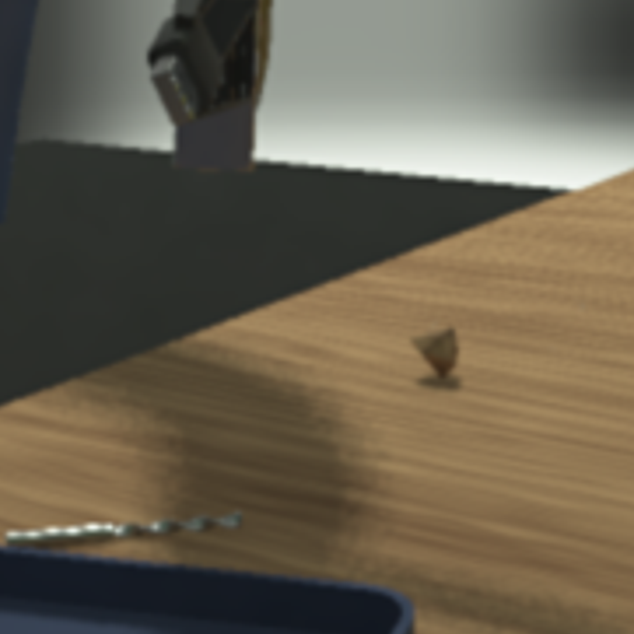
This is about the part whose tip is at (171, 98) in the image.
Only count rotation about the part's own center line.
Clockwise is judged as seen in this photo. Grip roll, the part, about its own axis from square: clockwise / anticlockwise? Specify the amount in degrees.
27° anticlockwise

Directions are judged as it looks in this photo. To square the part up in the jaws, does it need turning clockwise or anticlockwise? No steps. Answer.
clockwise
